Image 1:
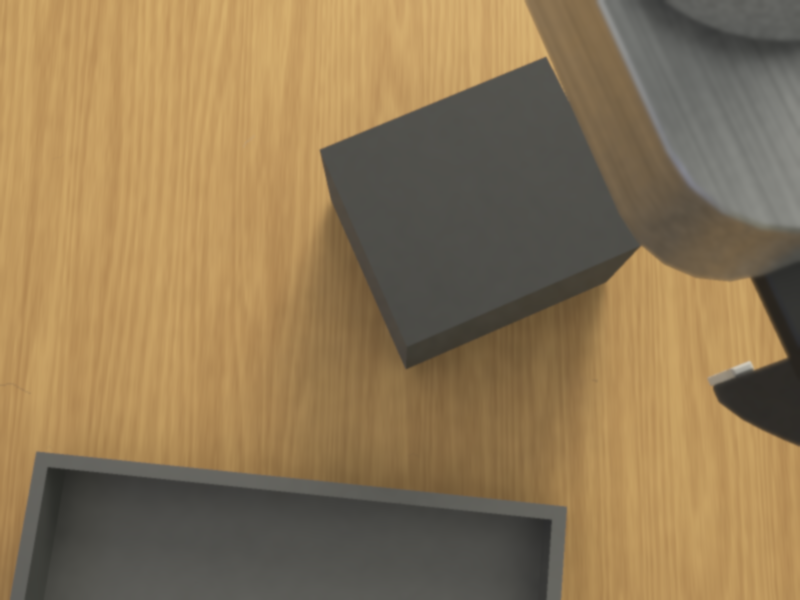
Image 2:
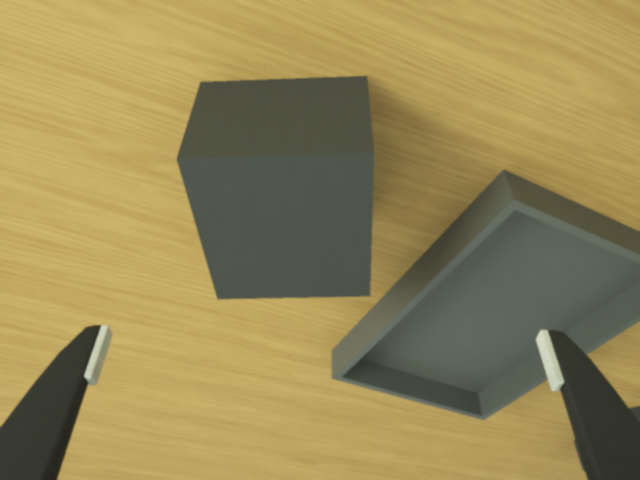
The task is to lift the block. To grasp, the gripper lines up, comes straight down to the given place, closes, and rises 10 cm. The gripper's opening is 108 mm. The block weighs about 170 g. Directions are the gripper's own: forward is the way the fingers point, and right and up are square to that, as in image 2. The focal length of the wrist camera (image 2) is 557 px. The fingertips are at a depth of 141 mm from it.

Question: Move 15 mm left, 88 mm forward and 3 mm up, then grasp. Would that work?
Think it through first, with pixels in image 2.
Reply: Open fingertips: [135, 122] and [435, 124]
Their height above the table: 12 mm
Way in: clear.
The fingers overlap it by 34 mm from their tips.
Width at the pads: 60 mm
Once gripped, the pads press on it head-on.
Weight: about 170 g
Center of mass: [288, 193], 24 mm horizontally from the middle of where it's gripped
The pads can hold that.
Answer: Yes

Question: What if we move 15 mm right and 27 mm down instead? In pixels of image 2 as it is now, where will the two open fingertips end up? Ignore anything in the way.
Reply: [189, 383] and [565, 387]

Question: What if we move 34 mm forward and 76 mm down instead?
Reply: [186, 368] and [460, 371]

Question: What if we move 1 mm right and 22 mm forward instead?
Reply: [134, 264] and [519, 268]

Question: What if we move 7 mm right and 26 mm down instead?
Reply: [160, 380] and [537, 385]

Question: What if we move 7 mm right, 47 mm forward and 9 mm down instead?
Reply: [181, 224] and [514, 227]

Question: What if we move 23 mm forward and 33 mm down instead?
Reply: [158, 328] and [490, 332]
